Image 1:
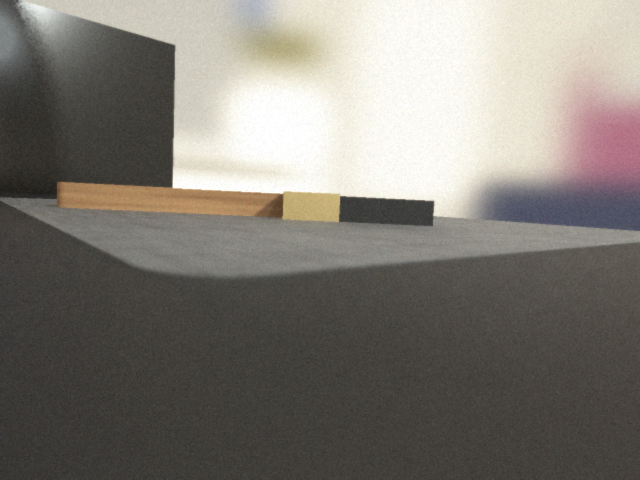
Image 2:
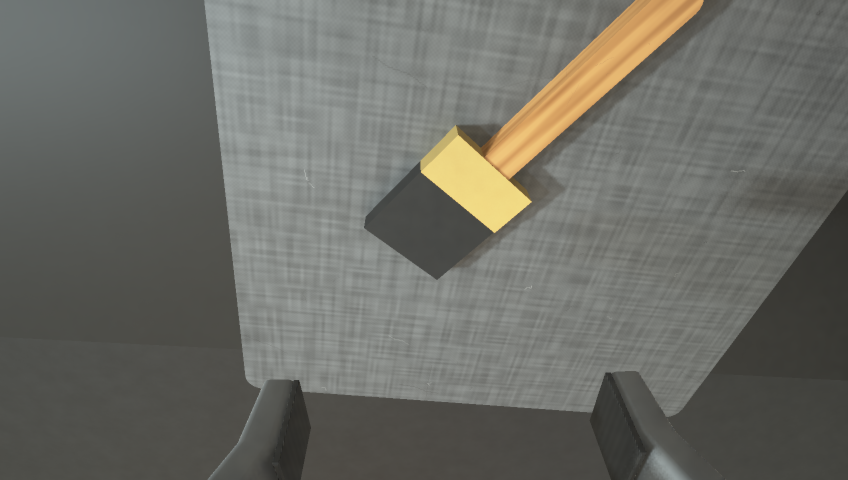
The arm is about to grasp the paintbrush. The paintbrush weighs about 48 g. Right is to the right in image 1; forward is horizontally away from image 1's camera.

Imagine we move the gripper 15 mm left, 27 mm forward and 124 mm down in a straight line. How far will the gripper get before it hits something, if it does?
About 120 mm
